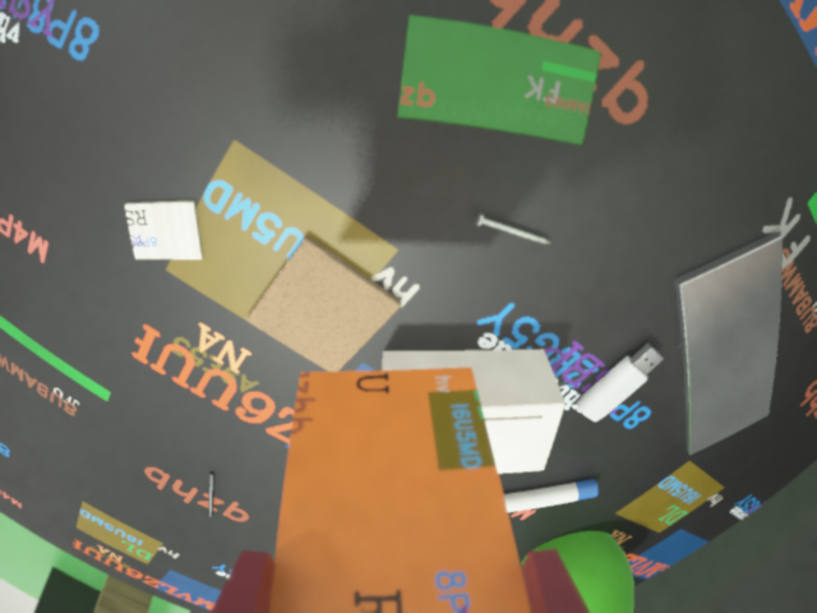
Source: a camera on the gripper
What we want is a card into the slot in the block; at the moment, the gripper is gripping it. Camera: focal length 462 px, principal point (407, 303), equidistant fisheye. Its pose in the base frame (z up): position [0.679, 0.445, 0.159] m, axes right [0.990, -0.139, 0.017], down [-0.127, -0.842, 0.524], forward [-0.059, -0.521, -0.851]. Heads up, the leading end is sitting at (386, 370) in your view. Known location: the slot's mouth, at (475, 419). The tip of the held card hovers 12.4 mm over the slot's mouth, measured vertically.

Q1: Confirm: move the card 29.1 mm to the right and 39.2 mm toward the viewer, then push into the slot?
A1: Not yet. That move goes the wrong way. Swing the card's rear end 3 degrees to the left and 2 degrees toward the viewer, pivoting on its leading end. Shift the card 29.1 mm to the right and 39.2 mm away from the viewer. Then guide it straight in.
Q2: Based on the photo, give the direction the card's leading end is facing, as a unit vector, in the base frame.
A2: [-0.04, 0.04, -1.00]
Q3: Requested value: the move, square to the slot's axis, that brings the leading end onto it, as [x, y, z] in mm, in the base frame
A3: [27.7, -40.1, 0.0]
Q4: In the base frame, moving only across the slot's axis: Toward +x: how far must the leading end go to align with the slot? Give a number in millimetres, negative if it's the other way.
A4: 27.7
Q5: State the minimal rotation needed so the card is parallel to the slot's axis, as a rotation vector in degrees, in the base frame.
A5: [-2, -2, 0]
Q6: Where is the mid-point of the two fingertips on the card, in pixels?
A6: (399, 572)
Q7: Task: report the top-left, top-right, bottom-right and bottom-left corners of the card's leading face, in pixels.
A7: (305, 371), (467, 366), (466, 368), (305, 373)
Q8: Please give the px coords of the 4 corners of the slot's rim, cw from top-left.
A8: (405, 419), (542, 415), (541, 418), (404, 422)
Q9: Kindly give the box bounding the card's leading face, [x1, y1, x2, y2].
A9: [305, 366, 467, 373]
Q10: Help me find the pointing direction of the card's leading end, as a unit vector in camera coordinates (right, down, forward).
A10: [-0.07, -0.55, 0.83]
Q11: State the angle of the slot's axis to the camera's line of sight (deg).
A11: 47
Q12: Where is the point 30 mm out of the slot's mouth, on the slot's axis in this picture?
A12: (485, 481)
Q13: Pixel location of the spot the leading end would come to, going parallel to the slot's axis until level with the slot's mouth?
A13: (386, 347)
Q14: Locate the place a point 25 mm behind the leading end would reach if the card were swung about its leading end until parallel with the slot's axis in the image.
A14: (384, 429)
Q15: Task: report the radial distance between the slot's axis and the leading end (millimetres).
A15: 48.8
